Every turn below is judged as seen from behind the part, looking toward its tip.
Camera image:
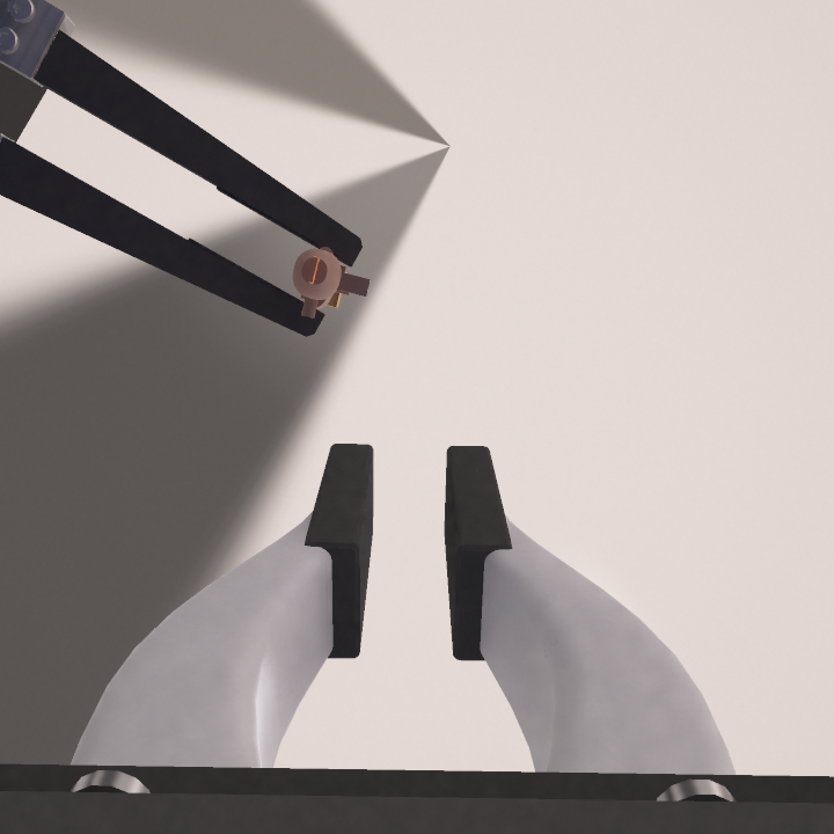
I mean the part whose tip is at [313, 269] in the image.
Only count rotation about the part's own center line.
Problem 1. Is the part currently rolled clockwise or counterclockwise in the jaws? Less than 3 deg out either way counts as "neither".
clockwise
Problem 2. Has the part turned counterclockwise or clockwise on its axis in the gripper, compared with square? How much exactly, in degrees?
15.0 deg clockwise
